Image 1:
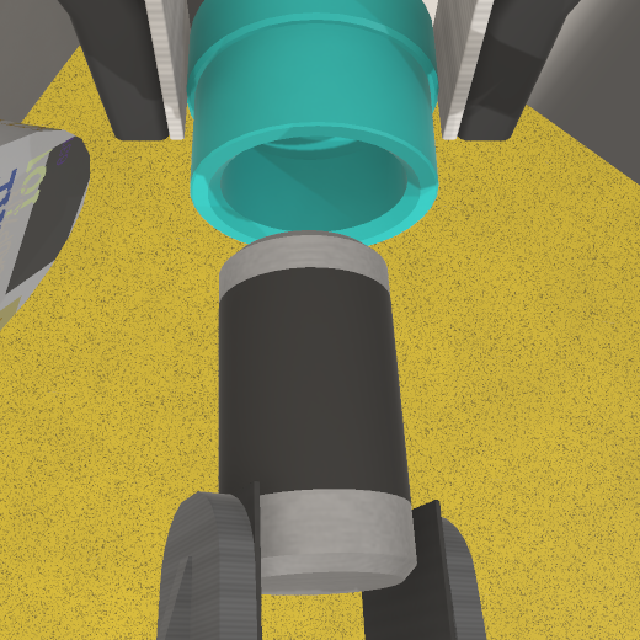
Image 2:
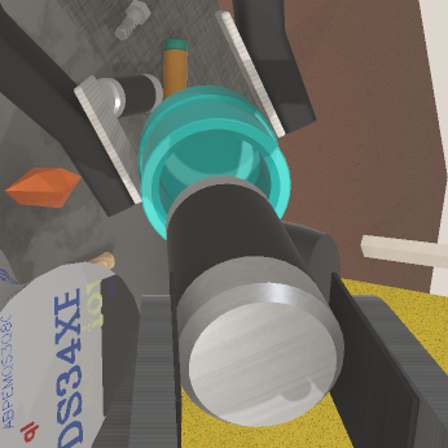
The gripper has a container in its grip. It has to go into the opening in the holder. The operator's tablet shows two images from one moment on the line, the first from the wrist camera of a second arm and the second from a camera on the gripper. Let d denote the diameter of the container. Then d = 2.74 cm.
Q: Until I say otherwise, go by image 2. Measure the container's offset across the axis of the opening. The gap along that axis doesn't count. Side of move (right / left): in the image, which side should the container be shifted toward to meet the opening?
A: Right
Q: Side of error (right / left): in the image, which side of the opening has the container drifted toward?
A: Left
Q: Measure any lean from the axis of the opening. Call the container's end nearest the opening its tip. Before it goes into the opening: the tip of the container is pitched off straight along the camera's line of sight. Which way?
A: Away from the lens
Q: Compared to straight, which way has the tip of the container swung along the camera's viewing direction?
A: Away from the camera
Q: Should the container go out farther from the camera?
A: No
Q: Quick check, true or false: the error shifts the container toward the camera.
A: False
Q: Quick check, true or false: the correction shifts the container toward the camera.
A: True
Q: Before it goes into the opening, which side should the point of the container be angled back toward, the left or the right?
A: It should be angled back toward the right.
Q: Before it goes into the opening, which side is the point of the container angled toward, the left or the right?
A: It's angled toward the left.
